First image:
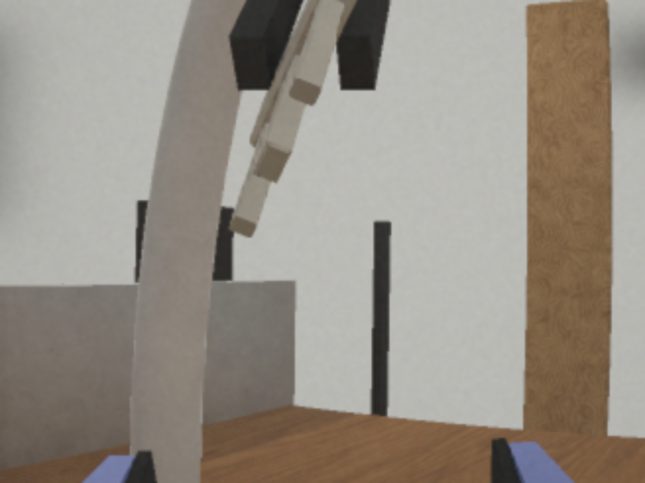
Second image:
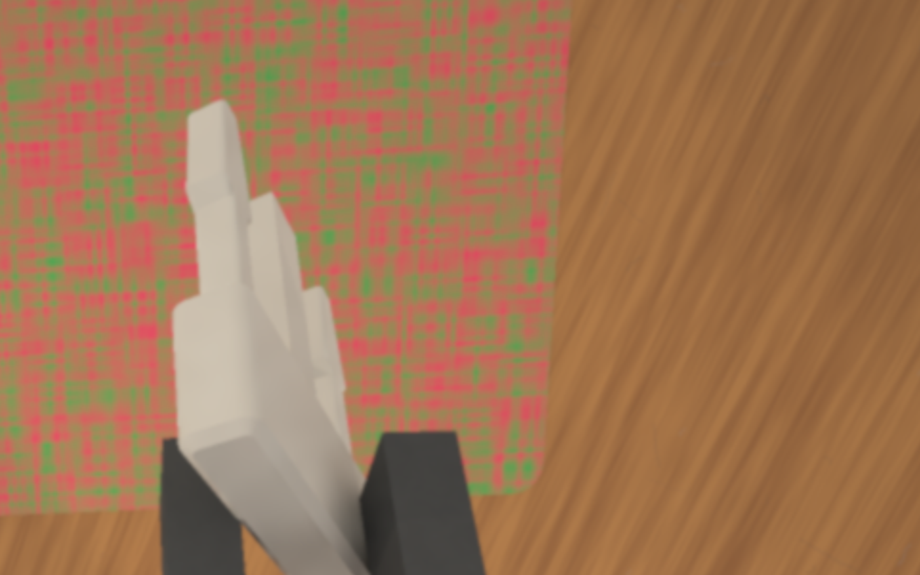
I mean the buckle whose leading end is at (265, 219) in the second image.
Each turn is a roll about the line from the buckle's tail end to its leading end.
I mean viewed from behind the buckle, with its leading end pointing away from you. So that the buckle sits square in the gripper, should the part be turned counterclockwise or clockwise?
clockwise
